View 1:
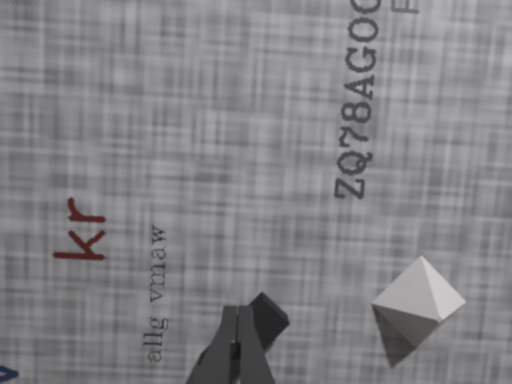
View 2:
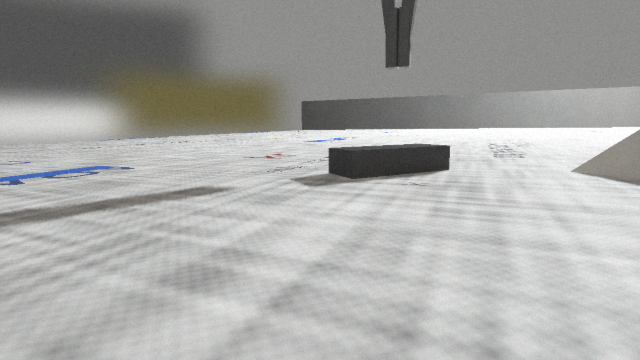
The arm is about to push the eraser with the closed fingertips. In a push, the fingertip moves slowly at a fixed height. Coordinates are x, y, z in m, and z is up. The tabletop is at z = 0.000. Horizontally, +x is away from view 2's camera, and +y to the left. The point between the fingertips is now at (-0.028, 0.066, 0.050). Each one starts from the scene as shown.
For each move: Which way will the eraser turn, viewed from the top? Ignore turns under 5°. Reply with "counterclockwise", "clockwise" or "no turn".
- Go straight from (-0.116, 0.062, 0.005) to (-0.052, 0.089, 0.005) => clockwise
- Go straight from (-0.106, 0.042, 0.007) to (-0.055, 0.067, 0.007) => counterclockwise
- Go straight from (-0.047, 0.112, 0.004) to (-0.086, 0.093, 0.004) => counterclockwise
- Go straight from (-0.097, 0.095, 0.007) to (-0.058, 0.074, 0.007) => clockwise
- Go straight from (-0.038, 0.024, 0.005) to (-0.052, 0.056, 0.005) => no turn
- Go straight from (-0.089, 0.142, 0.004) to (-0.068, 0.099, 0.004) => no turn
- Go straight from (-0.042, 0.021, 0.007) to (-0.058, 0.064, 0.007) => no turn
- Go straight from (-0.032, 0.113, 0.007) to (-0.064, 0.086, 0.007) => counterclockwise
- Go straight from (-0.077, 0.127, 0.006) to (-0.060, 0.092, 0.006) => clockwise
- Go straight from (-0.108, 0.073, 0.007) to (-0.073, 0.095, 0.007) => clockwise
